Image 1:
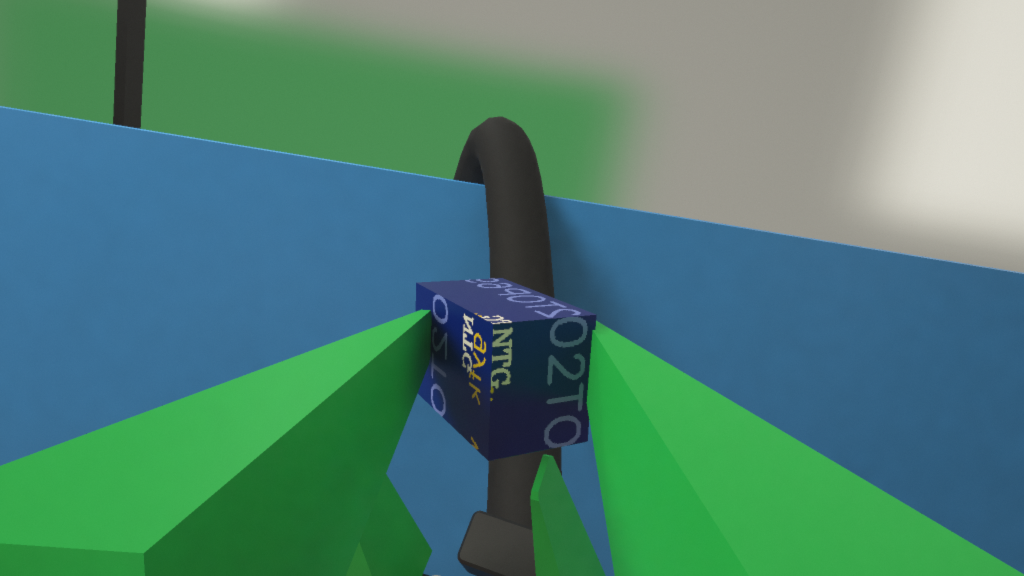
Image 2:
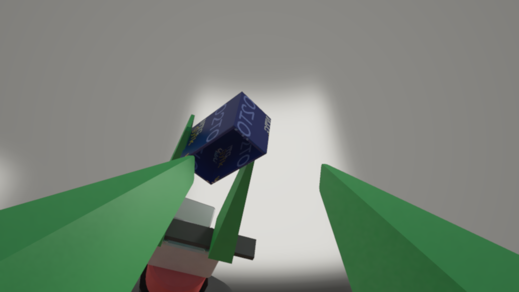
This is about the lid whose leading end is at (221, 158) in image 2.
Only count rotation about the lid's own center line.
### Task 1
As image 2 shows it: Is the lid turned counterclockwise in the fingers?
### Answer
no
